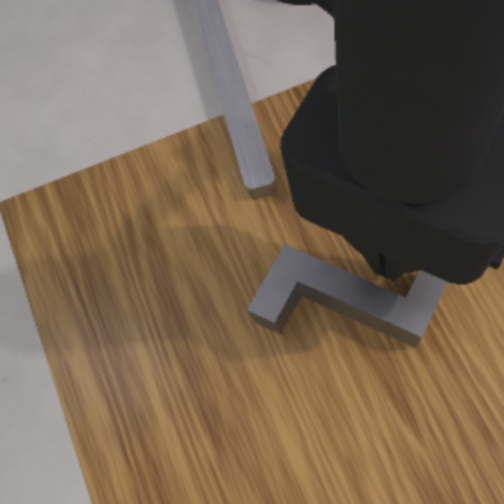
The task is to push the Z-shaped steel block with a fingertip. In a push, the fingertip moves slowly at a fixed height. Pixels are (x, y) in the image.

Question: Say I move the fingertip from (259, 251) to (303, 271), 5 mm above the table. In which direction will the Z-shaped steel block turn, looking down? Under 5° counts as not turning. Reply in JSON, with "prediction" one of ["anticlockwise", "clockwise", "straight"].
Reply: {"prediction": "straight"}
